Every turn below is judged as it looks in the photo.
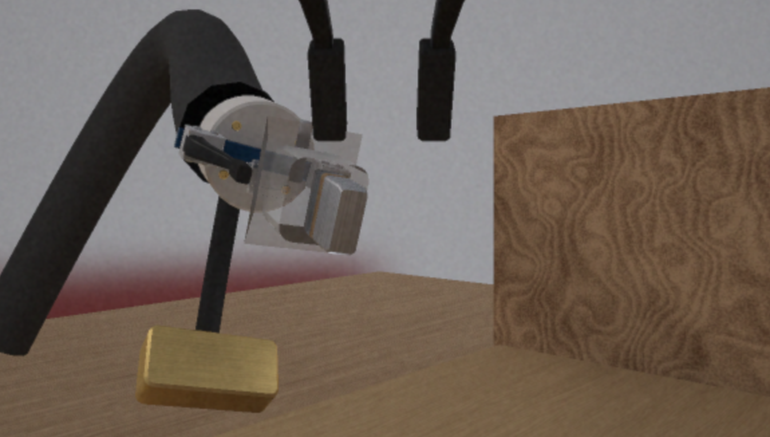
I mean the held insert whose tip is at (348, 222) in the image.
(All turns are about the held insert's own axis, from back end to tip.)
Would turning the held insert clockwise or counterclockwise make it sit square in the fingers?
clockwise
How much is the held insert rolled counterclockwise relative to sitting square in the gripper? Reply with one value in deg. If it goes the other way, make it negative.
4.9
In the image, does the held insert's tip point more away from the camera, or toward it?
toward
